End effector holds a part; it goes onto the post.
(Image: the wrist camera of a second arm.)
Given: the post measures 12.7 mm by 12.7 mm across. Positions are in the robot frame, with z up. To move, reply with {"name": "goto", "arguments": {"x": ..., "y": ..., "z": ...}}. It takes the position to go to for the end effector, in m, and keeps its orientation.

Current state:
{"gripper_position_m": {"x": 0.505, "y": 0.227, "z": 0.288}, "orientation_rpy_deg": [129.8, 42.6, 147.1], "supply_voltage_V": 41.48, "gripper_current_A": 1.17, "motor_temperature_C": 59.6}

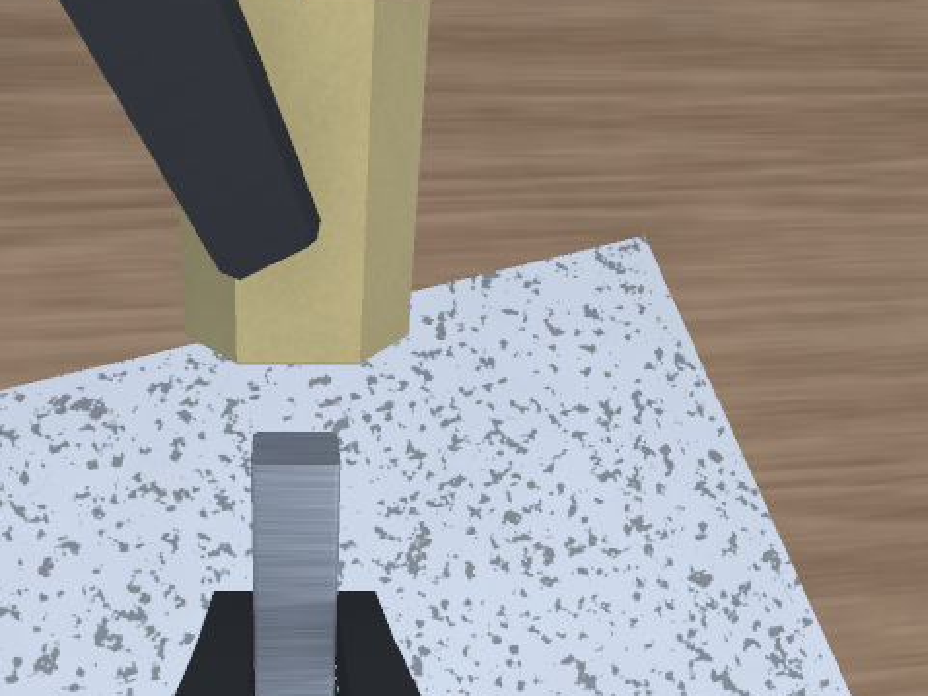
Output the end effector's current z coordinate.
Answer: 0.288 m
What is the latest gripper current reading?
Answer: 1.17 A
